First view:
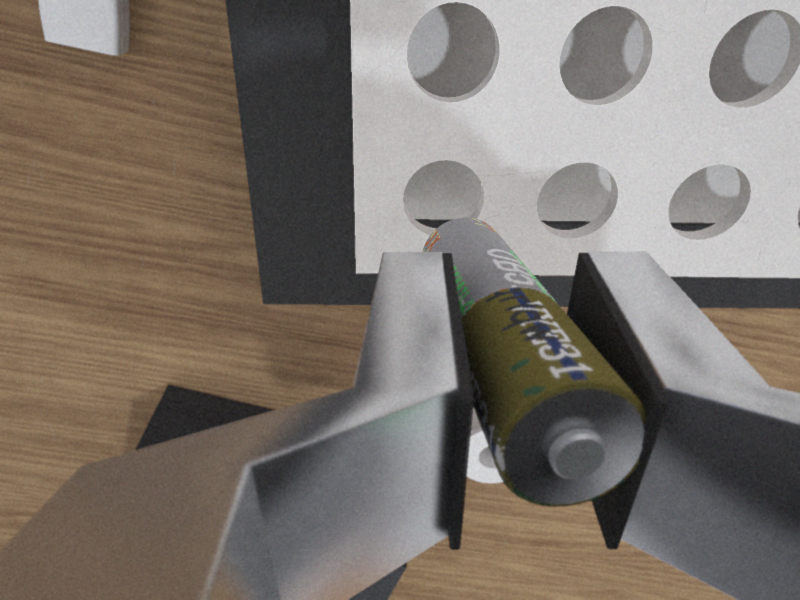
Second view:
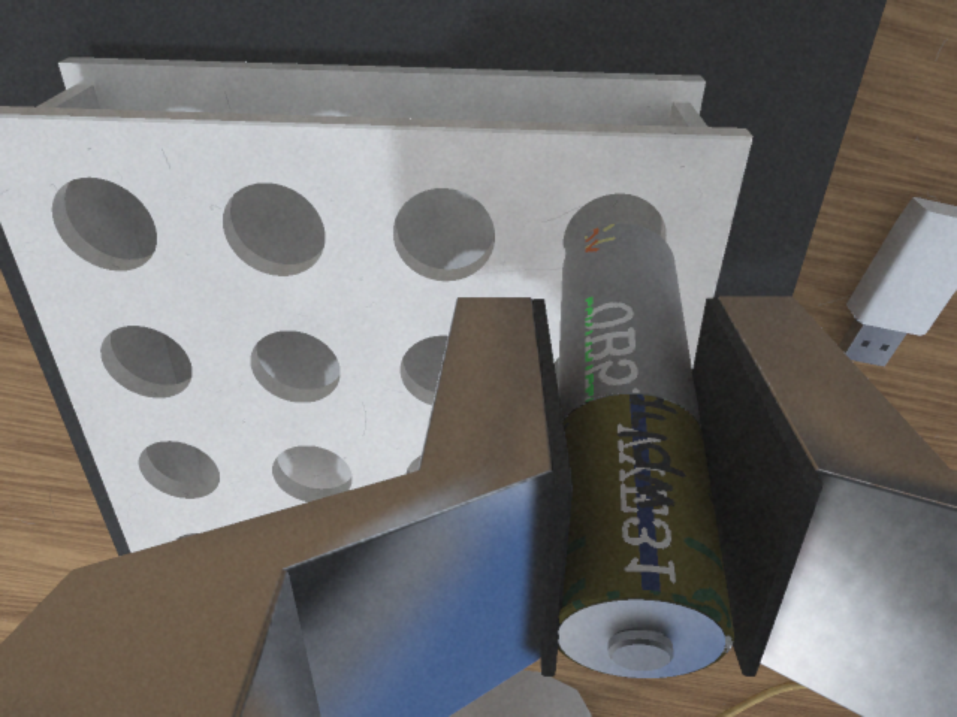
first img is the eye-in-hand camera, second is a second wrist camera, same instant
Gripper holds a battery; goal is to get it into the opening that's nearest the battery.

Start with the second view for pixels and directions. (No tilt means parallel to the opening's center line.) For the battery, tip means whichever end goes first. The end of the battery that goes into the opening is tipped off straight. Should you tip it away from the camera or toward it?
away

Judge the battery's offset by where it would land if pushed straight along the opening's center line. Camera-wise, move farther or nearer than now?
Farther

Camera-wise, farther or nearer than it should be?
Nearer

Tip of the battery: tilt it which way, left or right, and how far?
7° to the left

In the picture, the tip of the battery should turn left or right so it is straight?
left
